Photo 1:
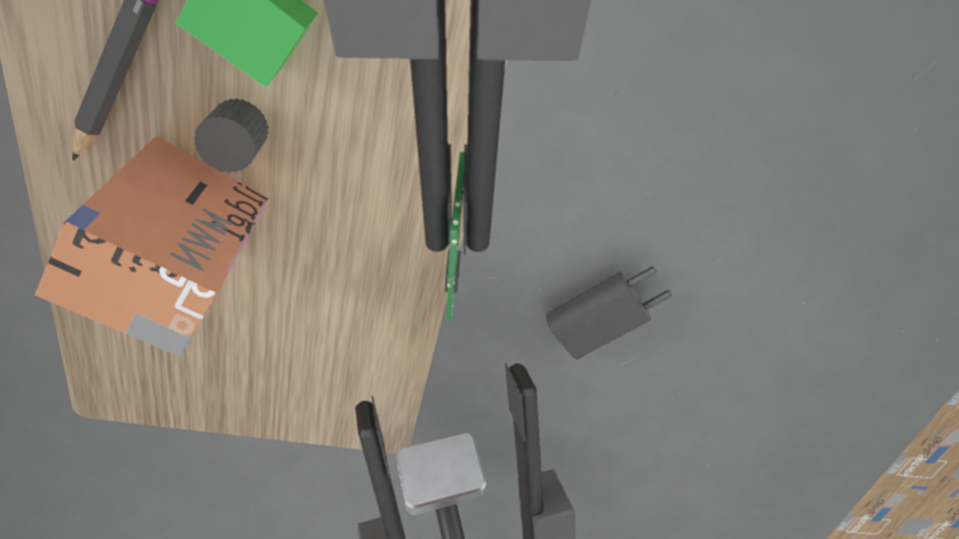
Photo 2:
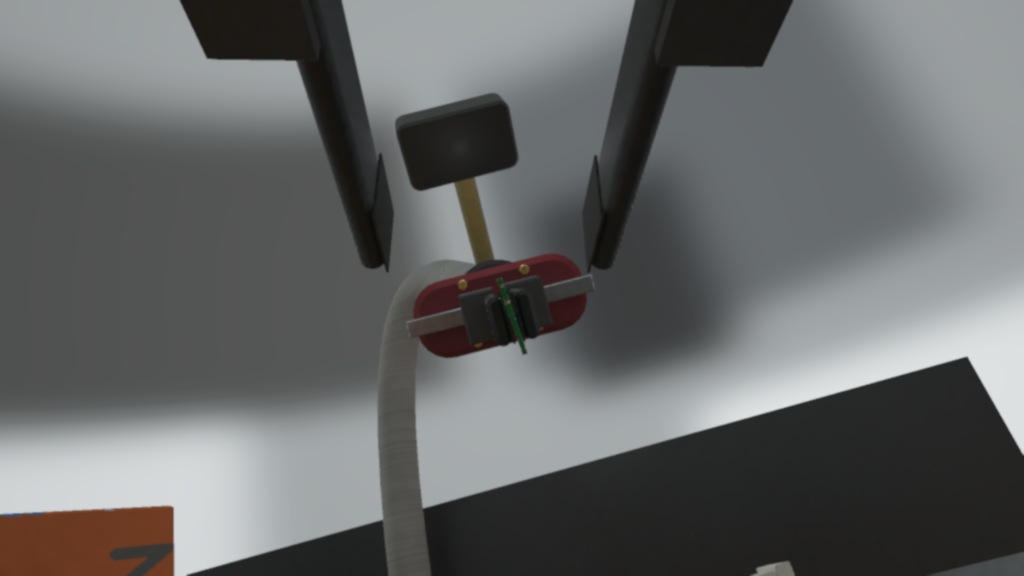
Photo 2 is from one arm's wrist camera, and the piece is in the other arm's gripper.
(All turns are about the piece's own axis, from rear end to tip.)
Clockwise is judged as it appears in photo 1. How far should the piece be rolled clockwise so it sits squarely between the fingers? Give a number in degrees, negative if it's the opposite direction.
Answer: -5
